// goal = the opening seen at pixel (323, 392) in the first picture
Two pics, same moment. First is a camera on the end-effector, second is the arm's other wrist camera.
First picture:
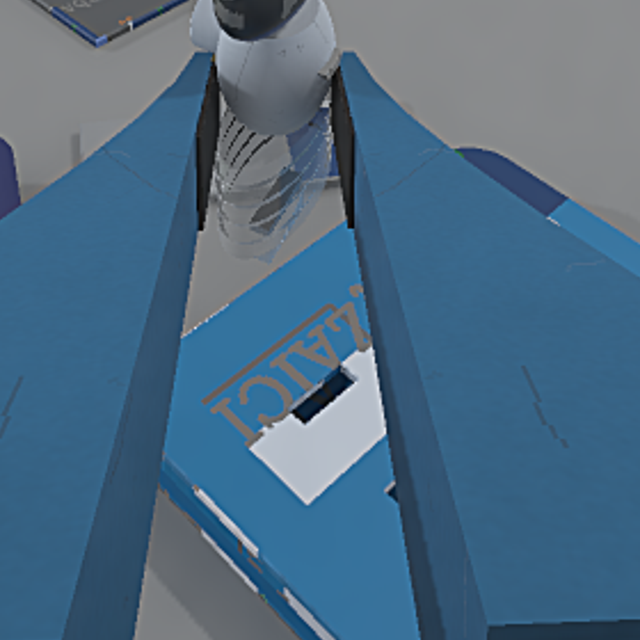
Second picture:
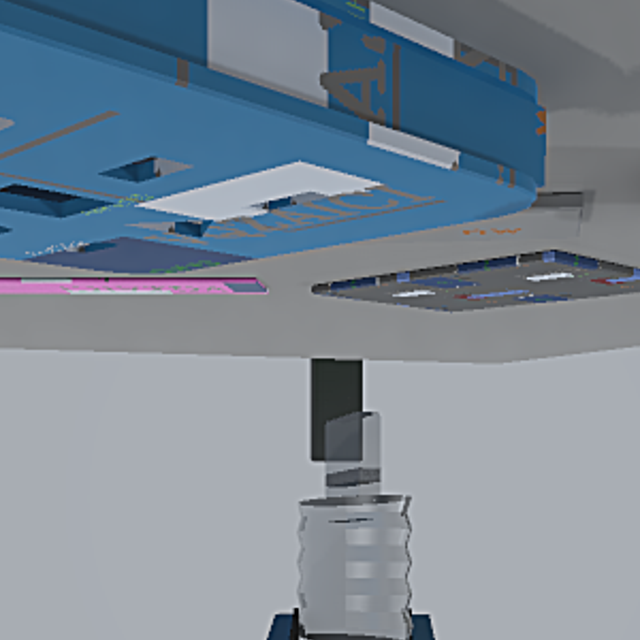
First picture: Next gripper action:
Tilt the grasped fitting's back end 8° away from the camera, pivoting on its tip. Roll it 20° clockwise, as seen from its back end. Shift the grasped fitting 9.0 mm right and 11.5 mm towards the camera. Then push it straight in.

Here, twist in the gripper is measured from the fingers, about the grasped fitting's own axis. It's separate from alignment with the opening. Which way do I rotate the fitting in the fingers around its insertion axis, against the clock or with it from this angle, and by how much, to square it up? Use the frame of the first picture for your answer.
Against the clock, 27°

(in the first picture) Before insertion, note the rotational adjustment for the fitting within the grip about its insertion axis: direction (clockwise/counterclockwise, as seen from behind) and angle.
Counterclockwise, 27°
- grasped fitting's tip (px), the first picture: x=276, y=233
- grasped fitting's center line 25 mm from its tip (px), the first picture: x=276, y=141
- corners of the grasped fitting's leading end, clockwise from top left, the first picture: x=284, y=204, x=301, y=211, x=269, y=264, x=251, y=256
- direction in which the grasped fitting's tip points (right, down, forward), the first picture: [-0.05, 0.66, 0.75]
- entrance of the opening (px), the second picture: x=289, y=202
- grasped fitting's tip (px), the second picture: x=352, y=417
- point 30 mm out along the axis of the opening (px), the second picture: x=289, y=418
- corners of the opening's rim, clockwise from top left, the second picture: x=244, y=207, x=310, y=192, x=335, y=198, x=269, y=212
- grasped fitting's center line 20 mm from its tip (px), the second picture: x=351, y=547
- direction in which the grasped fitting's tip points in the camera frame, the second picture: [0.00, -1.00, 0.07]
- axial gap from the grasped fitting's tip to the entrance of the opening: 29.7 mm
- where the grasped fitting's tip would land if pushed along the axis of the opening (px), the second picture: x=352, y=220
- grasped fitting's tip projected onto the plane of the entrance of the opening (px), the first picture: x=276, y=339
